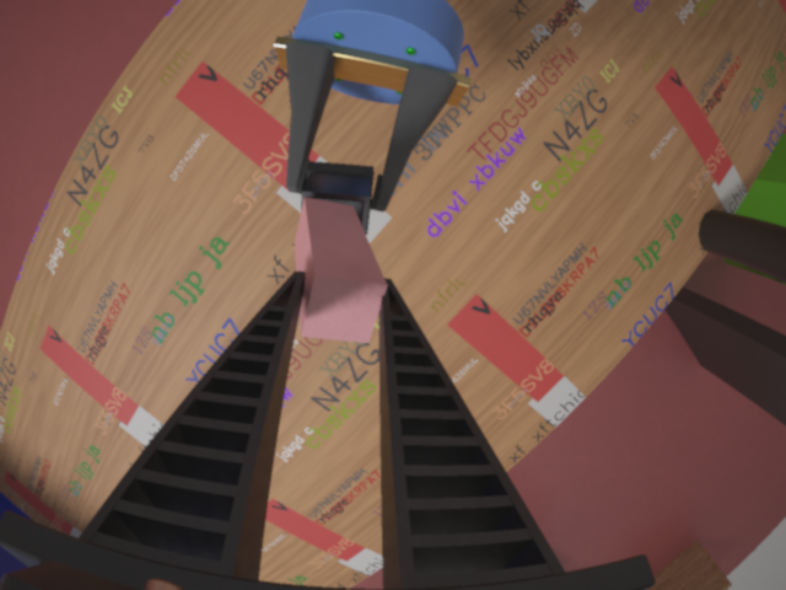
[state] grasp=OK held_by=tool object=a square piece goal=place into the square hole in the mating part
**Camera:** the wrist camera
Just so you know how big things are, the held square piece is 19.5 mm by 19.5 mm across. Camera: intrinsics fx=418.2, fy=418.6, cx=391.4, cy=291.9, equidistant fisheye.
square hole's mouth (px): (333, 224)
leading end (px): (323, 224)
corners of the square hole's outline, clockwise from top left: (308, 198), (362, 203), (357, 249), (307, 245)
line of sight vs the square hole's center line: 26°
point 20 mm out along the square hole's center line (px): (329, 248)
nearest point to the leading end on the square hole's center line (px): (332, 229)
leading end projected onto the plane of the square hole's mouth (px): (324, 220)
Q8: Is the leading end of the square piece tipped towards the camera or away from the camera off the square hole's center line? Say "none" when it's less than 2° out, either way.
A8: away
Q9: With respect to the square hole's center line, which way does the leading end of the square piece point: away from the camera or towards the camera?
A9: away
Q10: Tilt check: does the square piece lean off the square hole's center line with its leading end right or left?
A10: left
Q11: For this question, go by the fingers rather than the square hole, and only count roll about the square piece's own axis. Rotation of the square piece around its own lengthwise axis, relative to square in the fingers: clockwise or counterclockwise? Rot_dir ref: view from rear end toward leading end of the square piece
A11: clockwise
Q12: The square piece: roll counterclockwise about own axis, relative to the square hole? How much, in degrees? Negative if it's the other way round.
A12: -10
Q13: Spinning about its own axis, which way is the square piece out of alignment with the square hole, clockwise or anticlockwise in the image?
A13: It's out clockwise.
